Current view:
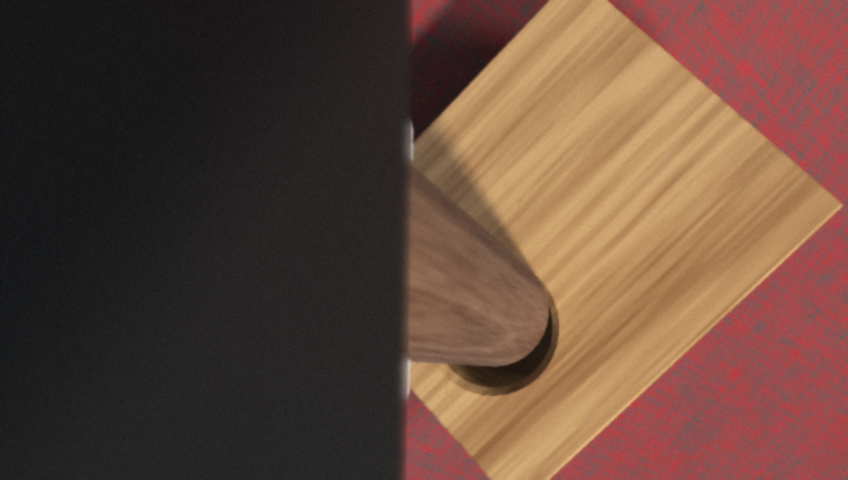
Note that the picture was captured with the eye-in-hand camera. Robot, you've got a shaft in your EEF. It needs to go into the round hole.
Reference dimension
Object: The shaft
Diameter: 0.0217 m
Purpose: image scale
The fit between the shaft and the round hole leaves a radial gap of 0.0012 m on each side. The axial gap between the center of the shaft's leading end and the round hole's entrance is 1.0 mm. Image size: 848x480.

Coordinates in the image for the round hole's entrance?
(490, 326)
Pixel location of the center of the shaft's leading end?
(492, 310)
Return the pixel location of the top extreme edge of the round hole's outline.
(489, 265)
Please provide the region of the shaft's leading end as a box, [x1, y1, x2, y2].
[439, 255, 548, 366]
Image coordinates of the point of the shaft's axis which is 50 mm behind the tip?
(425, 282)
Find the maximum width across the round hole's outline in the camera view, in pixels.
123 px
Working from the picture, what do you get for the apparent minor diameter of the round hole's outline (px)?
119 px
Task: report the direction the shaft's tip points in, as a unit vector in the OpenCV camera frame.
[0.26, 0.16, 0.95]
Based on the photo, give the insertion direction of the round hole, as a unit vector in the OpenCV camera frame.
[0.29, 0.08, 0.95]
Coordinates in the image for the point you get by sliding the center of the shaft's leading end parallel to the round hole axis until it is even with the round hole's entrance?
(494, 310)
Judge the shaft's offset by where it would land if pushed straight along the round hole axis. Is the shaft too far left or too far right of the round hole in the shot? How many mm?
Right, 0.8 mm
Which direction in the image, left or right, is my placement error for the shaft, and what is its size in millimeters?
Right, 0.8 mm
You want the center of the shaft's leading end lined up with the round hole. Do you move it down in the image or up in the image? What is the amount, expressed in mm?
down, 3.1 mm
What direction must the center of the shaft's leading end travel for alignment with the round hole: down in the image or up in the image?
down
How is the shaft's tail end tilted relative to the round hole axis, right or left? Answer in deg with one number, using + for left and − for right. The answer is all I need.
-1
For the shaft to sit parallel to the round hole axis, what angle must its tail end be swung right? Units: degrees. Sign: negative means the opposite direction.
-1
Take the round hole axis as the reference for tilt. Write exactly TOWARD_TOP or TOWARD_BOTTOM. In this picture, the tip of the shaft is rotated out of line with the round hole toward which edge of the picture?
TOWARD_BOTTOM
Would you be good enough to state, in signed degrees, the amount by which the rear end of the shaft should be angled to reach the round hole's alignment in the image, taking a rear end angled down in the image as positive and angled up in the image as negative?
+4°
